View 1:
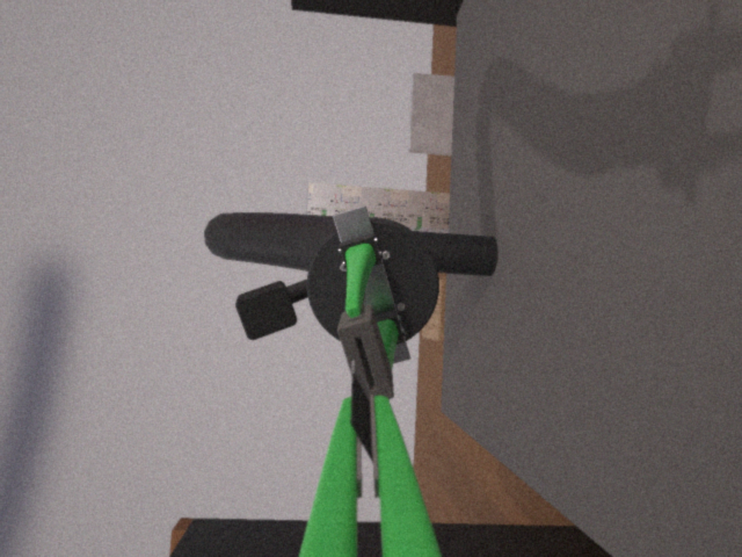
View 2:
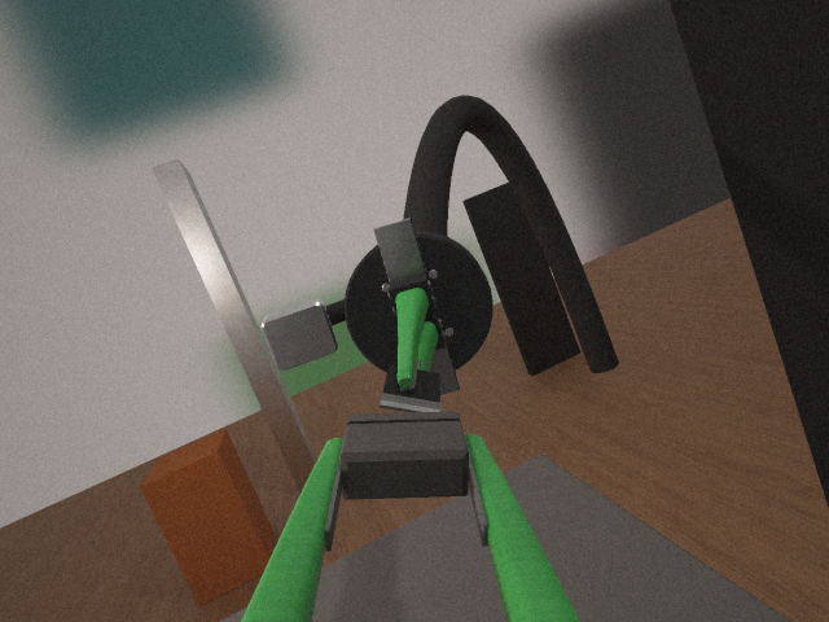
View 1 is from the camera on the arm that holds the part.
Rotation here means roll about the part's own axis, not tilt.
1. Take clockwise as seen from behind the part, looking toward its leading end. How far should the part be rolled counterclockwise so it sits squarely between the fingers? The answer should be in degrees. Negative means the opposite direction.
-26
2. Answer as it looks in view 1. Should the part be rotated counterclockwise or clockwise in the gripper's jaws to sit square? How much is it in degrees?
26° clockwise
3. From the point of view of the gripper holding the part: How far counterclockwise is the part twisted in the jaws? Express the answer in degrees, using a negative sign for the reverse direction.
26
